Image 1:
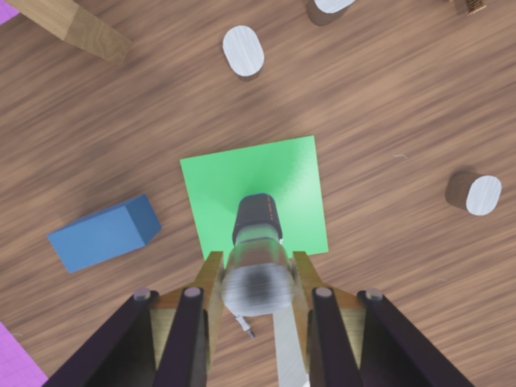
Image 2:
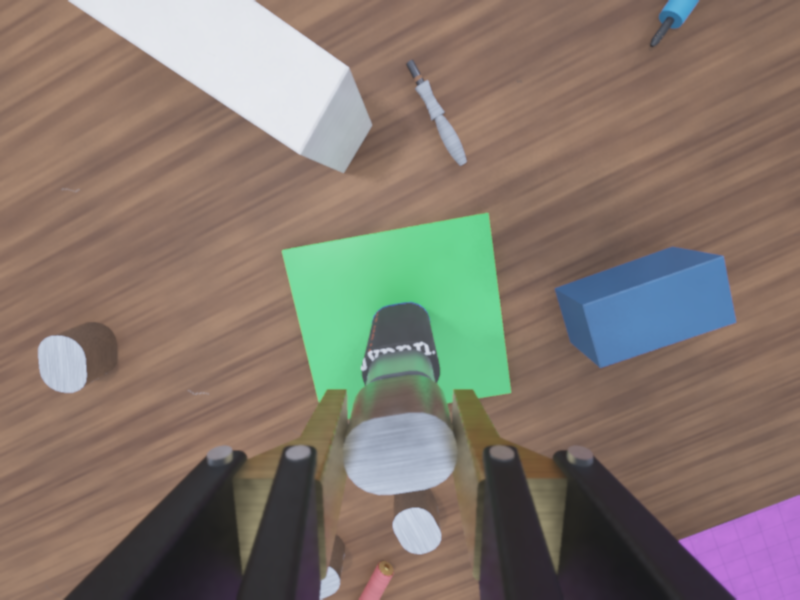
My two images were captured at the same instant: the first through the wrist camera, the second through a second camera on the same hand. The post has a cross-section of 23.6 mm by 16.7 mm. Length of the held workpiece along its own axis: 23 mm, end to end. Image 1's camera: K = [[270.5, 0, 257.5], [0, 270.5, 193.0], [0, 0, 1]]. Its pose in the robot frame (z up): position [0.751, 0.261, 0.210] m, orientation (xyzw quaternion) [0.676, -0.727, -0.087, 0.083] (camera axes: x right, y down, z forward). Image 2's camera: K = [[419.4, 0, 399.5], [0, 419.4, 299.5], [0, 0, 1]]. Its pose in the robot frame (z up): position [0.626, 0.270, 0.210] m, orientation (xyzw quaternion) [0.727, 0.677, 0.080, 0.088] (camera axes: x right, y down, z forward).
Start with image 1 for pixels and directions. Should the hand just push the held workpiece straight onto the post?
Yes. It's lined up and straight, so slide it straight on.

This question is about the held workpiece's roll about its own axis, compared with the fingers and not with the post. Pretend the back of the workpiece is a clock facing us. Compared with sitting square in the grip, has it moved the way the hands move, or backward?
It has moved backward, 10°.

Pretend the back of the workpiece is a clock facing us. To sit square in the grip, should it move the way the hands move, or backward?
It should move the way the hands move, 10°.

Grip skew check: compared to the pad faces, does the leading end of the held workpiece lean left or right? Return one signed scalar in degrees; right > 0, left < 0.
0

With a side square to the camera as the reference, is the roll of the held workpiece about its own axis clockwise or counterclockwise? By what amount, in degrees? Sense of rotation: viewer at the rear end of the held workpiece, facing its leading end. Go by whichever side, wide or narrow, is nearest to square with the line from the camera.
10 degrees counterclockwise
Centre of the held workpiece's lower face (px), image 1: (258, 262)
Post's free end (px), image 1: (257, 253)
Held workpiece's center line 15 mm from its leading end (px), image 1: (258, 279)
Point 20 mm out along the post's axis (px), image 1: (257, 274)
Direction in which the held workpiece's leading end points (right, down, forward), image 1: [0.00, -0.24, 0.97]
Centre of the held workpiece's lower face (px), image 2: (399, 409)
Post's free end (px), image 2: (400, 396)
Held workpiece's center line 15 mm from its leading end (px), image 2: (399, 437)
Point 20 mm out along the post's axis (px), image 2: (400, 428)
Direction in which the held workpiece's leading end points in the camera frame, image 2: [0.00, -0.24, 0.97]
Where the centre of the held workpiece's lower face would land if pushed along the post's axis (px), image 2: (400, 396)
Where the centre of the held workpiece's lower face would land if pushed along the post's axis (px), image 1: (257, 253)
